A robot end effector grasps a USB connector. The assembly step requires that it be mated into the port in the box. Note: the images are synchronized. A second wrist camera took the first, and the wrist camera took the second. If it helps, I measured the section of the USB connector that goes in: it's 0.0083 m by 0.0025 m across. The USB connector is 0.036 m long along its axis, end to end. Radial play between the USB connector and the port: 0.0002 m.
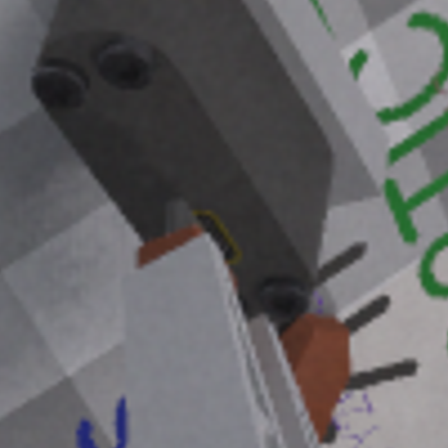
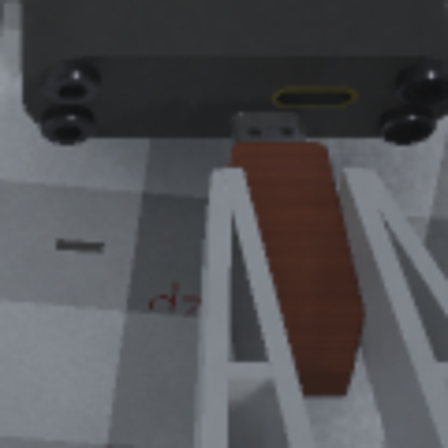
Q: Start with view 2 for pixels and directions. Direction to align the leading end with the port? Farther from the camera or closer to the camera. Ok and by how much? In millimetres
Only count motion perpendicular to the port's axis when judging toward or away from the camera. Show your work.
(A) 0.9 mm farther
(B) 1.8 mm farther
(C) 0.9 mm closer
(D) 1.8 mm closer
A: View 2: leading end at (265, 118), port at (314, 97)
View 1: leading end at (188, 221), port at (214, 237)
Let g be the gap along the axis, d the offset away from view 2's camera, and s the offset to the right in view 2
s ≈ -5.9 mm
In view 2 it looks 1.6 mm out along the axis: 0.85 g + 0.52 d + 0.01 s = 1.6
In view 1 it looks -3.4 mm across the axis (right is positive): -0.64 d + 0.77 s = -3.4
Solving: g = 3.0 mm, d = -1.8 mm
Final answer: B

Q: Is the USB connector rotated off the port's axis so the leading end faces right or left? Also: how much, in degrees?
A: Left, 3°

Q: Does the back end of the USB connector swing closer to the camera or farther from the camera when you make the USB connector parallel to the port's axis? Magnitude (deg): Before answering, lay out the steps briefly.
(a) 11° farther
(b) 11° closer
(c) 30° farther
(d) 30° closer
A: If it were straight, the USB connector would be seen about 59° from end-on
It's seen about 48° from end-on
Its back end leans 59 - 48 = 11° closer to the camera, so its leading end points farther from the camera
Final answer: a

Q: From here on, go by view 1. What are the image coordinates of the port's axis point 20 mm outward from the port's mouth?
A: (183, 366)

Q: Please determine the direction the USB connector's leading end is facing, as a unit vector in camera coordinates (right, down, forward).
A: [0.16, -0.63, 0.76]

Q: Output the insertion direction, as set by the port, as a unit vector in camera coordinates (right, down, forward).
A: [0.31, -0.68, 0.66]

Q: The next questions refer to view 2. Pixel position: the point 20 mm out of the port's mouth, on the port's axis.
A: (338, 252)

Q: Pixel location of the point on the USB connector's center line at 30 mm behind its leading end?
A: (307, 336)

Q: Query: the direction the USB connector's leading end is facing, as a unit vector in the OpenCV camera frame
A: [0.00, -0.69, 0.72]

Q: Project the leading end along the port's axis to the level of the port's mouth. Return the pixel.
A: (262, 96)

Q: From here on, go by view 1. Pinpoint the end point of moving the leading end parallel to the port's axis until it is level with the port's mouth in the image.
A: (192, 203)

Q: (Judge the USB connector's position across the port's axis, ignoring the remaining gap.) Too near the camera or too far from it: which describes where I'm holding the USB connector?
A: Too near the camera.

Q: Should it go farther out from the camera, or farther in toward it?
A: Farther out from the camera, 5.1 mm.
